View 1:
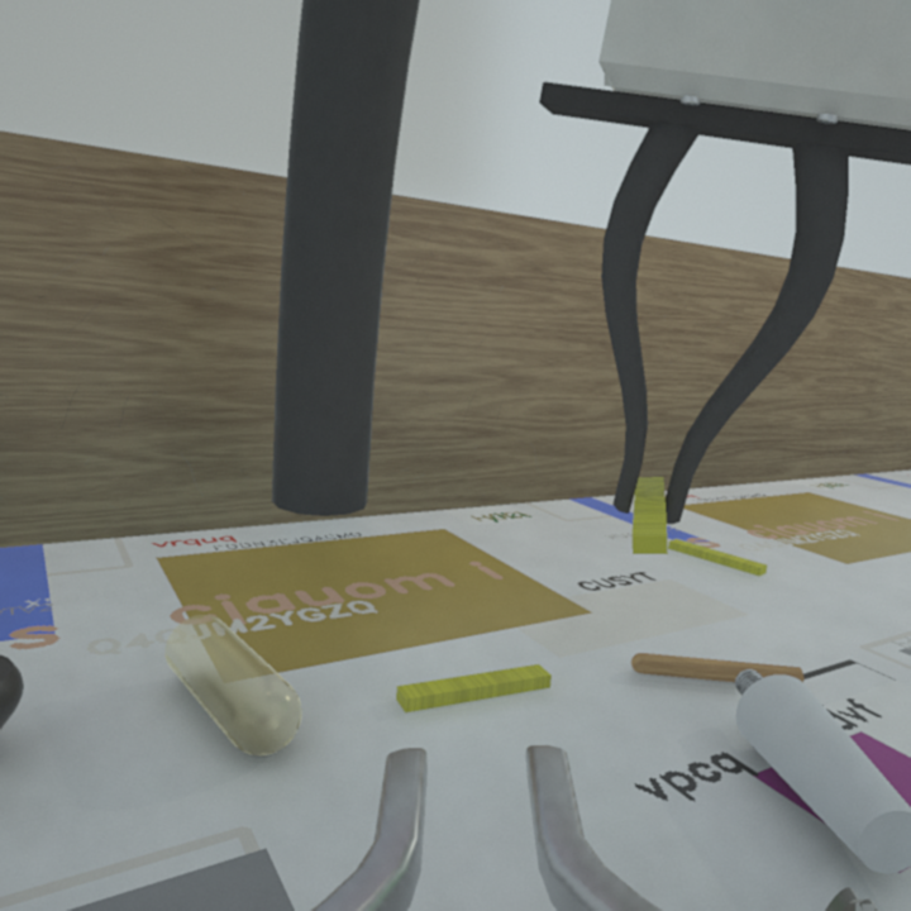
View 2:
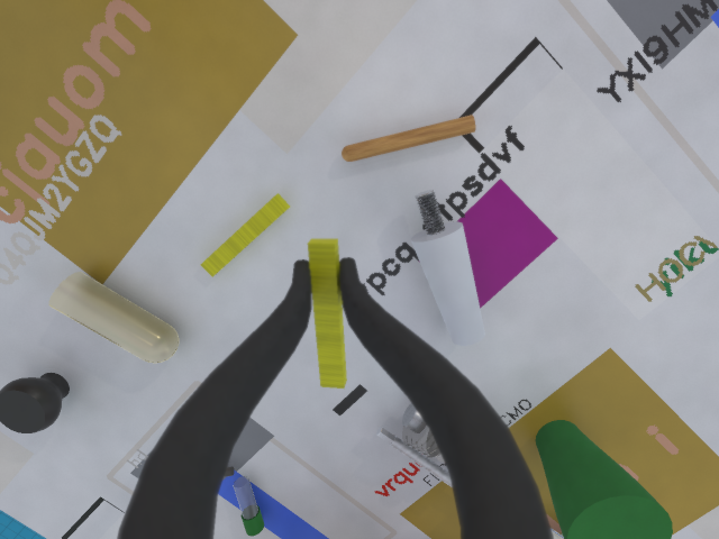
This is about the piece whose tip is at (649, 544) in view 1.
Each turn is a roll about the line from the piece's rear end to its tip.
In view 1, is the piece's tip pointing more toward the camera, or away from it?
Toward
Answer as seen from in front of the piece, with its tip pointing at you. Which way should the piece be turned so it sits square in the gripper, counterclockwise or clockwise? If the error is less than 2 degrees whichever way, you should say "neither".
Clockwise
